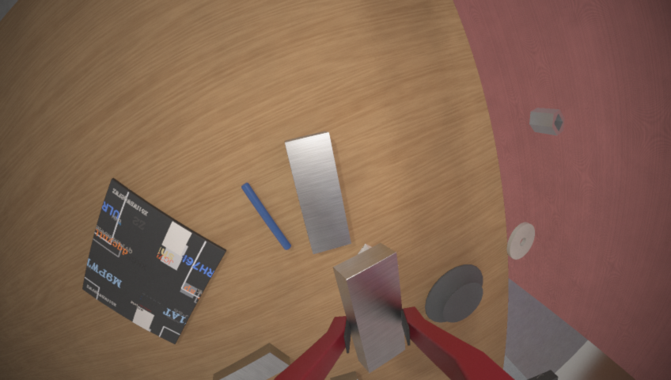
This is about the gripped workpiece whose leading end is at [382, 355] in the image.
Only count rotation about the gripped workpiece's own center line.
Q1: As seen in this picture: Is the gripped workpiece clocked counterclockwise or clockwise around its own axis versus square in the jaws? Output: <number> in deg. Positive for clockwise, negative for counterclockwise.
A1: -31
